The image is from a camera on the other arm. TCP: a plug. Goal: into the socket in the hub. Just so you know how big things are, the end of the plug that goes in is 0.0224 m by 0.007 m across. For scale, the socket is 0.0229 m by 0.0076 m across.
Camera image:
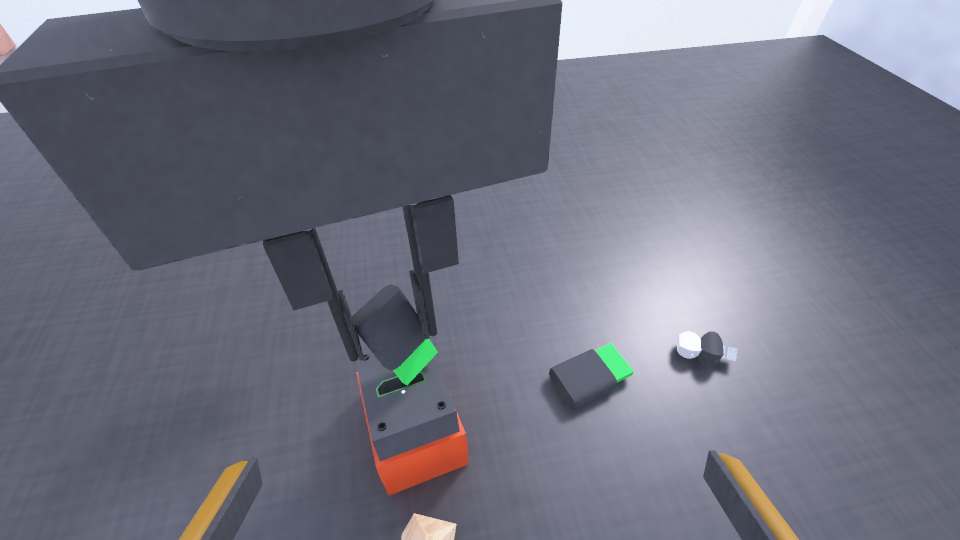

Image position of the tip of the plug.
(418, 366)
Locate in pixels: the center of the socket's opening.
(400, 382)
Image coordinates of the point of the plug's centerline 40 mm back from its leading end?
(379, 310)
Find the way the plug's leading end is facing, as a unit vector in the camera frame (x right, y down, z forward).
[0.38, 0.75, 0.55]
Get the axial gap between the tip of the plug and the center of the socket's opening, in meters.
0.0049 m
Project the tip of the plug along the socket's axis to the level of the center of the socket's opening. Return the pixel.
(420, 372)
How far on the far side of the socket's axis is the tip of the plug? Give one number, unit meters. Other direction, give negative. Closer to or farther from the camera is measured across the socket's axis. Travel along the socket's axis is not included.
0.0023
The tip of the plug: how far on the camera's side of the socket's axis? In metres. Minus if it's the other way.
-0.0023
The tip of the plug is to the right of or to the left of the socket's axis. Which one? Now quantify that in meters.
Right, 0.0106 m
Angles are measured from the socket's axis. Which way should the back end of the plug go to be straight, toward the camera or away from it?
Toward the camera, by 6.4°.
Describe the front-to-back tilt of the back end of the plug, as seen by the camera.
Leaning away from the camera
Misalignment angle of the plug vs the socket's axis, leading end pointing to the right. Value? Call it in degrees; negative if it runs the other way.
16.8
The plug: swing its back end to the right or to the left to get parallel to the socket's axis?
Right
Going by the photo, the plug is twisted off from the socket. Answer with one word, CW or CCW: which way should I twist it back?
CW
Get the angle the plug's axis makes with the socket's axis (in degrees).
18.0 degrees
